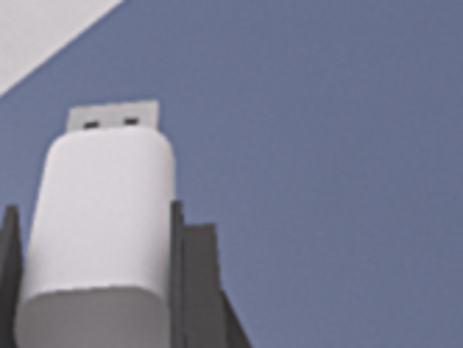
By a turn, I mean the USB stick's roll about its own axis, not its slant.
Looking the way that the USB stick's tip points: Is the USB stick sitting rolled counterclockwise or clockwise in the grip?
Counterclockwise

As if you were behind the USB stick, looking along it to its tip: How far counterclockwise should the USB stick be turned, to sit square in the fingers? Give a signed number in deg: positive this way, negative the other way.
-4

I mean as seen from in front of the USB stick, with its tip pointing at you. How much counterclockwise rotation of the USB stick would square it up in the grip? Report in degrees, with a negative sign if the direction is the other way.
4

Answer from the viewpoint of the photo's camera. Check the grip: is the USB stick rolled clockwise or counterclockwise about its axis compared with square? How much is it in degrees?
Counterclockwise, 4°
